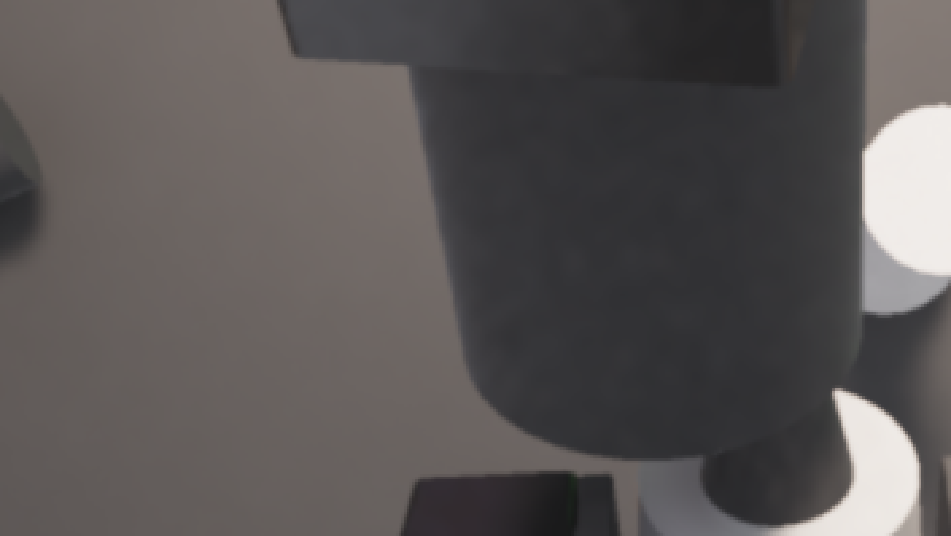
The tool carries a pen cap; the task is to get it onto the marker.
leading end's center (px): [664, 328]
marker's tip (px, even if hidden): [774, 356]
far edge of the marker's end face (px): [771, 325]
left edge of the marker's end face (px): [725, 358]
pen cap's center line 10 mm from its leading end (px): [648, 145]
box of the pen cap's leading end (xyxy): [464, 214, 862, 465]
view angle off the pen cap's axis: 51°
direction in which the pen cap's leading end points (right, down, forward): [0.00, 0.75, 0.66]
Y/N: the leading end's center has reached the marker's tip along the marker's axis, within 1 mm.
yes
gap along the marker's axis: 0.6 mm
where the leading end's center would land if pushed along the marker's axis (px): [665, 339]
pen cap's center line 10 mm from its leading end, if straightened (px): [649, 143]
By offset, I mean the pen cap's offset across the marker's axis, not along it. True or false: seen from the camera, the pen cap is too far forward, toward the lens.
False
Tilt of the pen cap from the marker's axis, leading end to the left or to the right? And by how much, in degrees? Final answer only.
0°
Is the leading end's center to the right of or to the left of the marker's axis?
left
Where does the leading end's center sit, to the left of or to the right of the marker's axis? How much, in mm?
left, 5.0 mm
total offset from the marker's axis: 5.3 mm
